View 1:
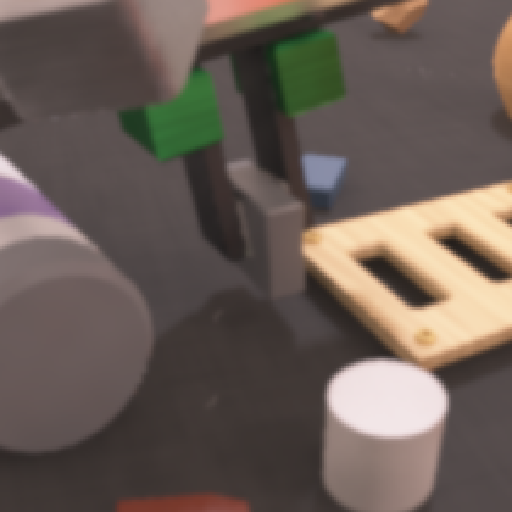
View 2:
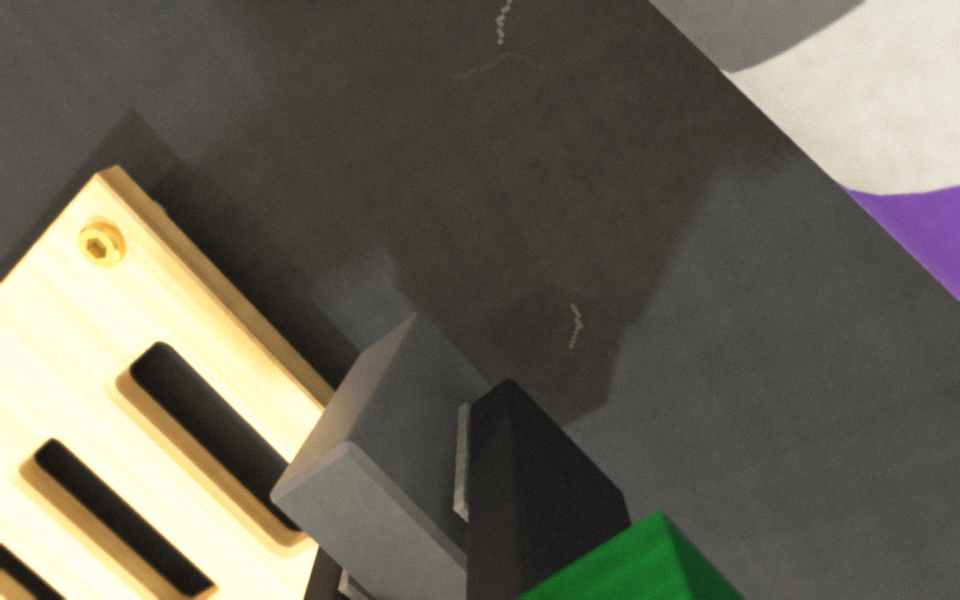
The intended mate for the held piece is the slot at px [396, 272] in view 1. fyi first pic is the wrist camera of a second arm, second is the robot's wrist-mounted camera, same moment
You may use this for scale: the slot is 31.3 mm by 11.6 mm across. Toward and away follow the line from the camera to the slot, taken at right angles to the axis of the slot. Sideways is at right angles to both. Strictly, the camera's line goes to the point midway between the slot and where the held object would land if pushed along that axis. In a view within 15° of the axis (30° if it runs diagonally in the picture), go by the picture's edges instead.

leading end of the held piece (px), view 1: (260, 269)
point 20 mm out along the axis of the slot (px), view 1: (403, 201)
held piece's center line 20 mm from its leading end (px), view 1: (257, 196)
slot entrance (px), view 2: (223, 455)
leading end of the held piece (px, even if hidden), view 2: (480, 428)
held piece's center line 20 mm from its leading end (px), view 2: (442, 568)
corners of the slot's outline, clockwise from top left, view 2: (103, 386), (155, 338), (340, 522), (282, 557)
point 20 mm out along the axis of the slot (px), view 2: (117, 579)
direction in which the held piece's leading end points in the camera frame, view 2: [0.16, -0.41, 0.90]
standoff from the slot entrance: 2 mm
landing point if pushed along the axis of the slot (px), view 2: (483, 420)
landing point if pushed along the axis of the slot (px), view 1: (260, 275)

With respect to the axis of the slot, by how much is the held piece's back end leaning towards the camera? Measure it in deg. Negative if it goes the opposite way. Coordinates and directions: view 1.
1

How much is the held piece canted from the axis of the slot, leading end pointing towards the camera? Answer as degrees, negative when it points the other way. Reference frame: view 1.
-1

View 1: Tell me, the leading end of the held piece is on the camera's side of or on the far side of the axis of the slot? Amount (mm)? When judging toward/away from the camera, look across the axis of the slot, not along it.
camera's side, 4 mm
